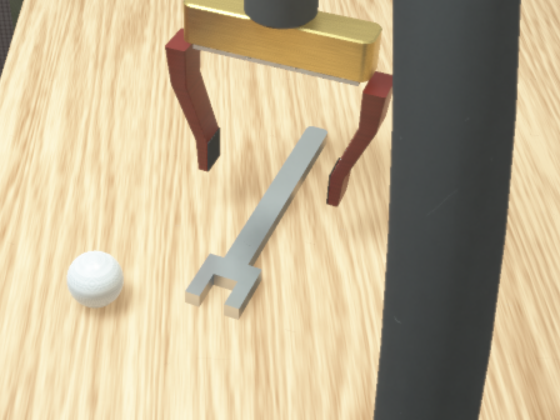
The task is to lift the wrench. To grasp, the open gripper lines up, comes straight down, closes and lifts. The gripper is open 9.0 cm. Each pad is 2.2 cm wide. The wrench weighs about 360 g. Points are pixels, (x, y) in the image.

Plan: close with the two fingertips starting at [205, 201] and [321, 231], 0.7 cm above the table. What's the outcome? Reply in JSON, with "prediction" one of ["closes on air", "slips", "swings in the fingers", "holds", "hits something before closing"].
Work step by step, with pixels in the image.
Way in: clear.
The fingers overlap it by 0.4 cm from their tips.
Width at the pads: 1.8 cm
Once gripped, the pads press on it head-on.
Weight: about 360 g
Center of mass: [265, 218], 0.0 cm horizontally from the middle of where it's gripped
The pads can hold that.
Answer: {"prediction": "holds"}
